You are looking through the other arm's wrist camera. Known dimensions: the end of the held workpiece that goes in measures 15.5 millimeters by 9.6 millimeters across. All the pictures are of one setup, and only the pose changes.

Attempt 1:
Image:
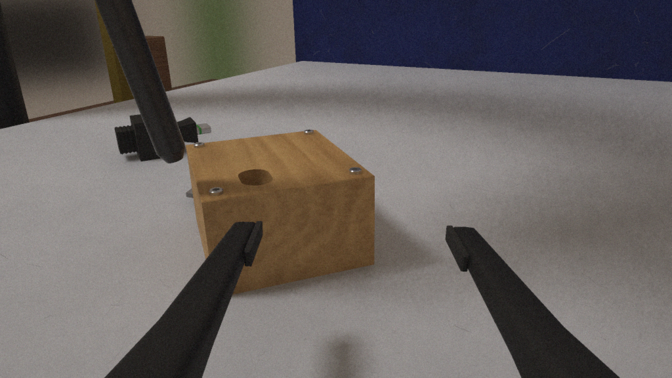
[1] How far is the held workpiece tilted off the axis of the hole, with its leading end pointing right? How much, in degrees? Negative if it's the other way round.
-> +11

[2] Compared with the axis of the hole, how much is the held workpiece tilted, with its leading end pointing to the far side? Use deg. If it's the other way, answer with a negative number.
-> +1
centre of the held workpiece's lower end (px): (174, 158)
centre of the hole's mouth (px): (255, 177)

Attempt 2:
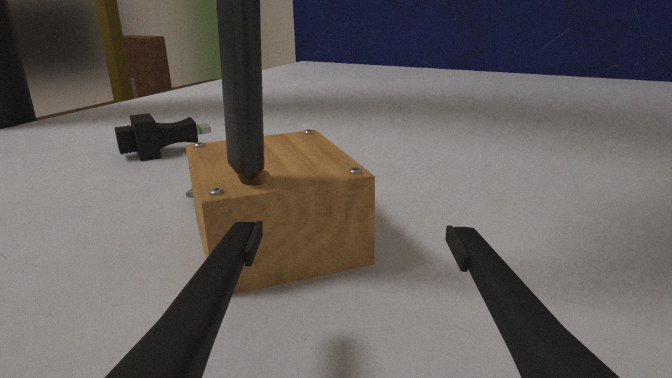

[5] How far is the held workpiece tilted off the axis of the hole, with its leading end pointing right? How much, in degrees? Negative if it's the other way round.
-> -2

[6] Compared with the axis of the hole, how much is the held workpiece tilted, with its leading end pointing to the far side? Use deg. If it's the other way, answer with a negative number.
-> +10
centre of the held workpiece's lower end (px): (246, 173)
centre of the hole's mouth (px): (255, 177)

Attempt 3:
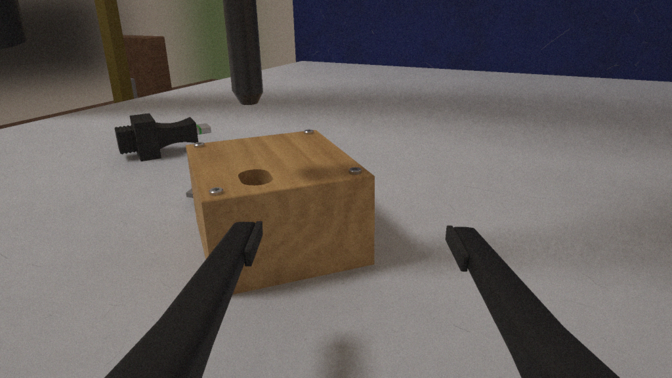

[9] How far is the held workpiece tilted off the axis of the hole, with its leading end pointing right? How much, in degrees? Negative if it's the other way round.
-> 0

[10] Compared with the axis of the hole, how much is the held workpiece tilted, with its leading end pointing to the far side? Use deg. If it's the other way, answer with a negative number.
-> 0
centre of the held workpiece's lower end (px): (248, 102)
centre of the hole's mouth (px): (255, 177)

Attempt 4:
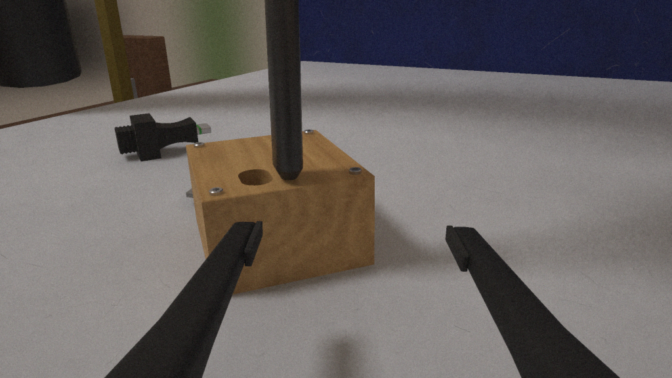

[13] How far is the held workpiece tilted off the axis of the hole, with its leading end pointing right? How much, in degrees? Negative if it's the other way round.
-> -1

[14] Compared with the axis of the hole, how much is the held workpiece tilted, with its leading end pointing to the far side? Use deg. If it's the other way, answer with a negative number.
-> -1
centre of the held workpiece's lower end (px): (288, 176)
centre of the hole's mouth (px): (255, 177)

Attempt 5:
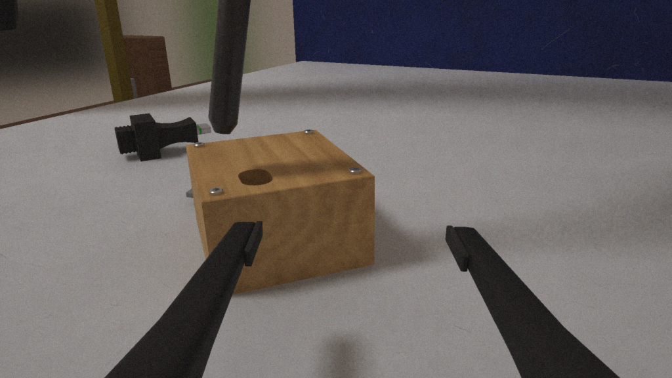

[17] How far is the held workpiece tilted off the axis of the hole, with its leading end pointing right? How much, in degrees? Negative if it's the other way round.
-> -12

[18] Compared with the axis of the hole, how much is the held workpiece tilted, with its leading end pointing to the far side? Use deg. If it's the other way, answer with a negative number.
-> -2
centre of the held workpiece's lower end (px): (221, 131)
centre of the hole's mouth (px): (255, 177)
